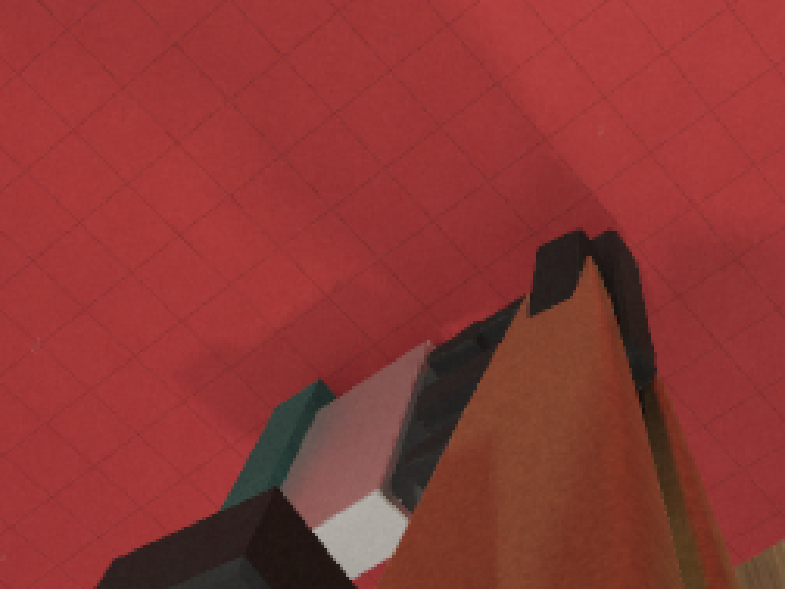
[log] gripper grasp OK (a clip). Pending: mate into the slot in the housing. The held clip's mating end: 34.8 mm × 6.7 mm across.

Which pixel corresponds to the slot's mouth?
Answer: (427, 426)
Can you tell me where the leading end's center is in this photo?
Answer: (427, 416)
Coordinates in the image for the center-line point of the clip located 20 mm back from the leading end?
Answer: (521, 360)
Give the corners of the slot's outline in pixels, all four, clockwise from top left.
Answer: (433, 349), (458, 377), (419, 521), (388, 489)
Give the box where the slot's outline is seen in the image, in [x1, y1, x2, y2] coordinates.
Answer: [388, 349, 458, 521]
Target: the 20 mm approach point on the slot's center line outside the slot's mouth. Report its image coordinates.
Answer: (515, 371)
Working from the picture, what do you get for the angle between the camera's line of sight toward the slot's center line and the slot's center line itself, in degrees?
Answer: 58
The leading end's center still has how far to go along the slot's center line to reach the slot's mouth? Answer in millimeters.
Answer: 2.1 mm
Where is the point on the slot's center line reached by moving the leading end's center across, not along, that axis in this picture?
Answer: (436, 421)
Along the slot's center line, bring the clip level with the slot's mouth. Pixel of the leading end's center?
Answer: (418, 422)
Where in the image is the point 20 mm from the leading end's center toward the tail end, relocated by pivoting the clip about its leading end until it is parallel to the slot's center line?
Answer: (517, 360)
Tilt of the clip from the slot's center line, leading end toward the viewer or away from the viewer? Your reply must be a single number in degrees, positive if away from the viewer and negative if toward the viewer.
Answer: -6
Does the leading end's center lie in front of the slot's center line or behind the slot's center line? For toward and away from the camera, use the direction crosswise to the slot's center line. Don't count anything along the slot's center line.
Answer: In front
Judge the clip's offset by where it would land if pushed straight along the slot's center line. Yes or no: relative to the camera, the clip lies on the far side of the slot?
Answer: No
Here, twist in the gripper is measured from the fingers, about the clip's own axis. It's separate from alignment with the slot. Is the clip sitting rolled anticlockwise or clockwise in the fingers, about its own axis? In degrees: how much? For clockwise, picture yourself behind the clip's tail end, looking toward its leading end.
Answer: 0 degrees
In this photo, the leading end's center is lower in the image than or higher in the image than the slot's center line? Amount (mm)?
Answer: 1.4 mm higher
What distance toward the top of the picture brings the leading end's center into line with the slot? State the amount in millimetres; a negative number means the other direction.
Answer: -1.4
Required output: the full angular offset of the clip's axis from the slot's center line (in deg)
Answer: 6
